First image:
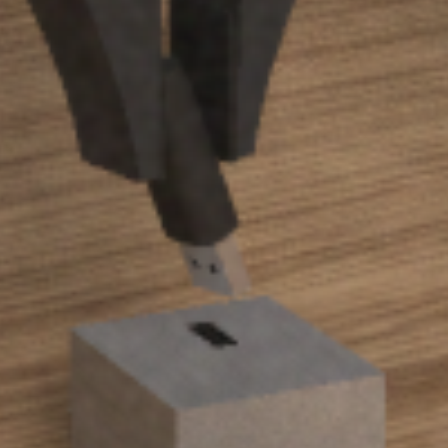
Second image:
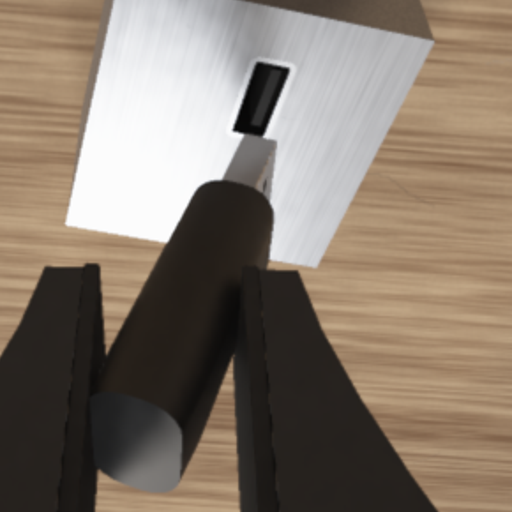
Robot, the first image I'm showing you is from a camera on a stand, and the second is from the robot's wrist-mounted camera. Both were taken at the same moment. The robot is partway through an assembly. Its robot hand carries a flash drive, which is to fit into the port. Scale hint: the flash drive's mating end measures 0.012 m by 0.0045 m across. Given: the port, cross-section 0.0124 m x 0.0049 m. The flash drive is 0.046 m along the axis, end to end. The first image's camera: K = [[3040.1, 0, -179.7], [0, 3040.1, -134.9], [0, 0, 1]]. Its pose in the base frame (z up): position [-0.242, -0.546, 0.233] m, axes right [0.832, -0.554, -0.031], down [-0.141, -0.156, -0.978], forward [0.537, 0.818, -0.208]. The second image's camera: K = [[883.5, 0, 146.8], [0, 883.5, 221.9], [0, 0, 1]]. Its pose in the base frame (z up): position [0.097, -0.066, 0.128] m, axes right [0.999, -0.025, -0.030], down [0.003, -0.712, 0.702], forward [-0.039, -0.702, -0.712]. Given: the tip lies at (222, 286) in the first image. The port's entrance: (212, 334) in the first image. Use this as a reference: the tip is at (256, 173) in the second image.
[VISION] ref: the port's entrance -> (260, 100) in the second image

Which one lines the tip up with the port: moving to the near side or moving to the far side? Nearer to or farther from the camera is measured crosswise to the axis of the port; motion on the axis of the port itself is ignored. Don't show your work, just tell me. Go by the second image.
Near side

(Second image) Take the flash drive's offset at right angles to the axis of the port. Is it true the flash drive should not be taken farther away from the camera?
Yes

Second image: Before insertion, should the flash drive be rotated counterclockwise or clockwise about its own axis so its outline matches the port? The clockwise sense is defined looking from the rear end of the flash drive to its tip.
Clockwise

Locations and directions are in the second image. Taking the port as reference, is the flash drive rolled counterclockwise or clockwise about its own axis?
Counterclockwise

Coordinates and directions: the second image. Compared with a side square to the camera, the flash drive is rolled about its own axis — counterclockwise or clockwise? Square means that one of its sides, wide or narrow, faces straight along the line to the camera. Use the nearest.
Counterclockwise

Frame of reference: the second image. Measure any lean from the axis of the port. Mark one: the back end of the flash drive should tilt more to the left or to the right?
right

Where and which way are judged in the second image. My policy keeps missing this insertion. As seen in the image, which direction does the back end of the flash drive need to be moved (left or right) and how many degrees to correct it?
Right, 17 degrees

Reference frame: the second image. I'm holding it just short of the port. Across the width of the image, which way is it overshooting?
To the left.

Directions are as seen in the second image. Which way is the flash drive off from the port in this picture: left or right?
left

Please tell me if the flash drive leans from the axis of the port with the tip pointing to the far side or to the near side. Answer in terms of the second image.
Far side

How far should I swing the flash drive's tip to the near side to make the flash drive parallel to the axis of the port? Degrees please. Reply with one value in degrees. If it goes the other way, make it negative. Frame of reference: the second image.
8

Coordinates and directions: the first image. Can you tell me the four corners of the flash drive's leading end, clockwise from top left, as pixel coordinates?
(193, 286), (210, 274), (252, 286), (234, 299)

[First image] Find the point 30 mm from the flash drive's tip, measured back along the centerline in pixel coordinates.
(172, 144)

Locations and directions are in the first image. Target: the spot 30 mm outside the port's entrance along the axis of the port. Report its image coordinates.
(211, 179)

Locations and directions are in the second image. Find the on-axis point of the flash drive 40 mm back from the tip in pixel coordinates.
(154, 398)

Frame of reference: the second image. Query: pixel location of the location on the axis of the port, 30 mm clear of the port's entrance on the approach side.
(276, 261)

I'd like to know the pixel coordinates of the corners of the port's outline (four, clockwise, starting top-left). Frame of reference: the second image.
(256, 60), (291, 67), (263, 138), (230, 131)

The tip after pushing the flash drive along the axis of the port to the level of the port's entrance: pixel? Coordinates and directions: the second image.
(252, 123)

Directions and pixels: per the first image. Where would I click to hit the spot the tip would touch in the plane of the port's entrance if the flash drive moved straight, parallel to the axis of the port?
(222, 341)
